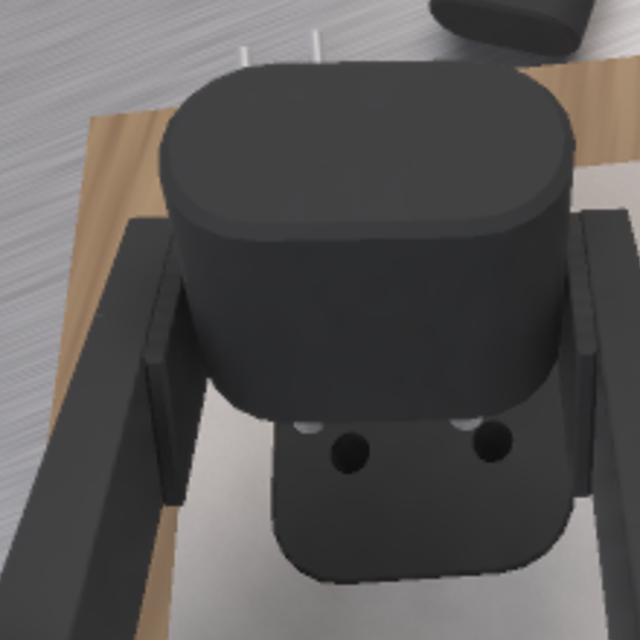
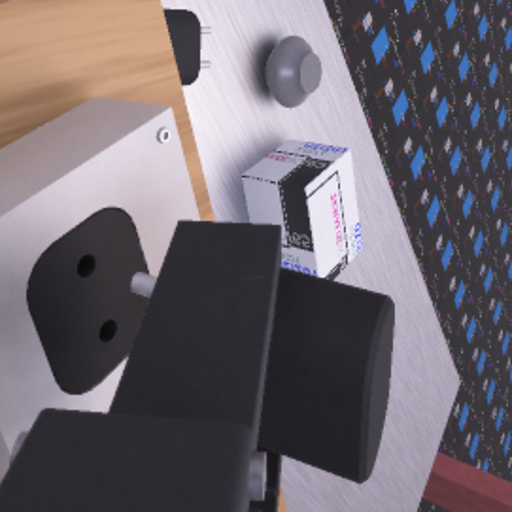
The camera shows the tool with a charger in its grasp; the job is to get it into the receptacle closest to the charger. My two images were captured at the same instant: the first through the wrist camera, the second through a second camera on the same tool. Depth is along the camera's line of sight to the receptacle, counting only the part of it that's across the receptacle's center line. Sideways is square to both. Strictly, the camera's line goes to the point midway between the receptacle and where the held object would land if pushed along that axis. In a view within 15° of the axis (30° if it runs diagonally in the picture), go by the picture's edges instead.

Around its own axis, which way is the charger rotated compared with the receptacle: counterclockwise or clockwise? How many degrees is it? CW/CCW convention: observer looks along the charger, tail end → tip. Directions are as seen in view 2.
0.7° counterclockwise

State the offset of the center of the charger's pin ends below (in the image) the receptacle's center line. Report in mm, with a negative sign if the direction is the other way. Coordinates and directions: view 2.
-0.4

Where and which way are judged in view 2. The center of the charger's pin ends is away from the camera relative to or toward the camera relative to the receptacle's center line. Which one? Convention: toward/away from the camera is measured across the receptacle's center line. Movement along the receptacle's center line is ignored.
Toward

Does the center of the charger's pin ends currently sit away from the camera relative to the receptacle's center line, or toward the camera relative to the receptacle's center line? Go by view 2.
Toward

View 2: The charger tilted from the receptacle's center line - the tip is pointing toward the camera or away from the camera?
Toward

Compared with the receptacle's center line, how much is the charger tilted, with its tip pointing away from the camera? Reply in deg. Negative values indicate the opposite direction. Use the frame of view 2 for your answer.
-15.7
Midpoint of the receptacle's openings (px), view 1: (420,447)
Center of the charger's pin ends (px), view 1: (388,417)
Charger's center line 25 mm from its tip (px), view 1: (380,304)
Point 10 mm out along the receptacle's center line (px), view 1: (404,425)
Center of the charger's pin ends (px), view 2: (139,314)
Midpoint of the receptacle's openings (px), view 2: (97,299)
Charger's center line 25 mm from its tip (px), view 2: (242,347)
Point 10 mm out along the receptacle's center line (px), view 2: (126,310)
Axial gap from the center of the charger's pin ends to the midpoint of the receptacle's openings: 14.7 mm
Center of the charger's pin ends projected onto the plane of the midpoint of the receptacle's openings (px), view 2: (95,296)
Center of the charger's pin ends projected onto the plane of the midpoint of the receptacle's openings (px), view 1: (413,449)

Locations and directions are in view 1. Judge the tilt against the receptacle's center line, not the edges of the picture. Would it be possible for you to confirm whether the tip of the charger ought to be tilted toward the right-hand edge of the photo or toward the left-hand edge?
It ought to be tilted toward the right-hand edge.

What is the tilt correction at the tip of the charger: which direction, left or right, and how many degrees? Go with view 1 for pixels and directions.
Right, 10.0°
